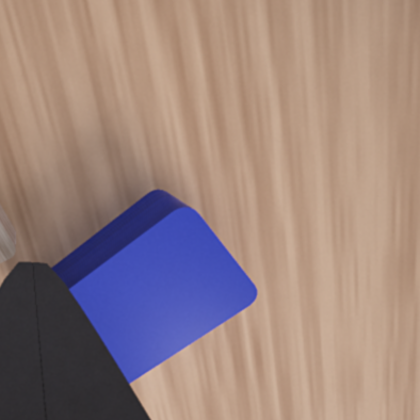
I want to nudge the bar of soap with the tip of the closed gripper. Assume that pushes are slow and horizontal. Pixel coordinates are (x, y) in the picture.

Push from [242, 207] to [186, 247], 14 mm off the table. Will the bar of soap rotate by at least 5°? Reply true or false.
false
